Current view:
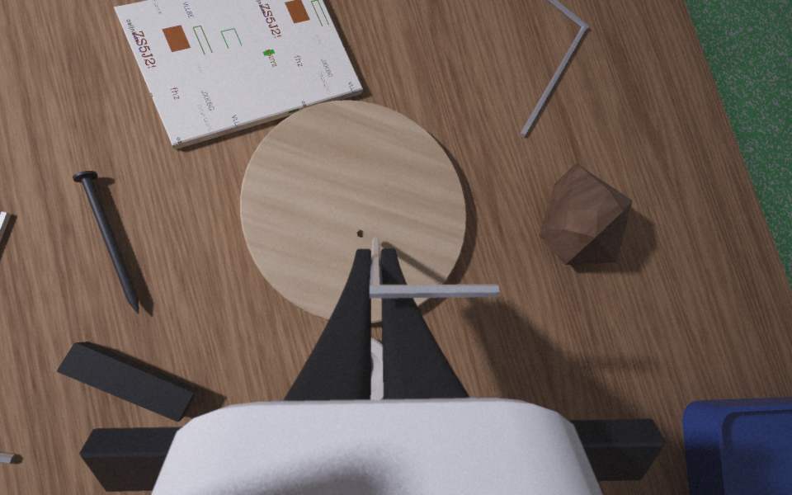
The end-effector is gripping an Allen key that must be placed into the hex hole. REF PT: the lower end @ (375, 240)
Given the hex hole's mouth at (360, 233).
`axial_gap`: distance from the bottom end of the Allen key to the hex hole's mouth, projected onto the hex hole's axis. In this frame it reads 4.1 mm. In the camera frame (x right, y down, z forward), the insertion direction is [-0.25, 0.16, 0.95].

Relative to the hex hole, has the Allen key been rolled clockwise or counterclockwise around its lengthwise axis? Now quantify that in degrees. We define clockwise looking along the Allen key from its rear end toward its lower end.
Unclear from this view: somewhere between 5° counterclockwise and 37° counterclockwise. I'd look again from closer, or from another side.
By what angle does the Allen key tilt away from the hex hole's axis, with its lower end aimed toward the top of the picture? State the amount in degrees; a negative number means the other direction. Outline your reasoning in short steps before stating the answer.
Lower end at (375, 240)
50 mm back along its center line: (376, 263)
If it were straight, that would be at (411, 210)
The difference has a component of 52.3 px toward the bottom of the picture
At about 3.11 px/mm, that's 52.3 / 3.11 = 16.8 mm
Its rear end leans asin(16.8 / 50) = 20° that way, so its lower end points toward the top of the picture
=> 20
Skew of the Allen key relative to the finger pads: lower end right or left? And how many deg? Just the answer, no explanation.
0°
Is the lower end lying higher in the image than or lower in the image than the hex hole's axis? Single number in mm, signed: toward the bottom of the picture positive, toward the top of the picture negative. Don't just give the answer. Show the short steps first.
Lower end at (375, 240), hex hole at (360, 233)
Gap along the axis ≈ 4.1 mm
Pushed straight in, it lands at (373, 242)
Its miss has a component of 7.7 px toward the bottom of the picture
Scale that way ≈ 2.26 px/mm
Offset = 7.7 / 2.26 = 3.4 mm
=> 3.4
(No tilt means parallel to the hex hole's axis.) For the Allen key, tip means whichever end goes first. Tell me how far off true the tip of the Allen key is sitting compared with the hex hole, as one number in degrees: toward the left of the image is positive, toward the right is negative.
-12°
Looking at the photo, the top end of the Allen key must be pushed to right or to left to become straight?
right
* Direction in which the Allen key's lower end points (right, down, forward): [-0.03, -0.17, 0.98]
